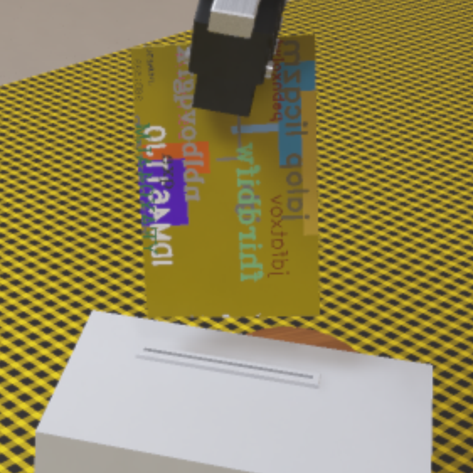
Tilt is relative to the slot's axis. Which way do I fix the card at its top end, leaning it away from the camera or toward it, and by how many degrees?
Toward the camera, 13°
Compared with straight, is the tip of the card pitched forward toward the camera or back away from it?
The tip is pitched forward toward the camera.
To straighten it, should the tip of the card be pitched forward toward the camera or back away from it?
The tip should be pitched back away from the camera.
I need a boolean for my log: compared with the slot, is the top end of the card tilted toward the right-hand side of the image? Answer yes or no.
no
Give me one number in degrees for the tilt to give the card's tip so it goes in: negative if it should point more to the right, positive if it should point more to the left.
+9°
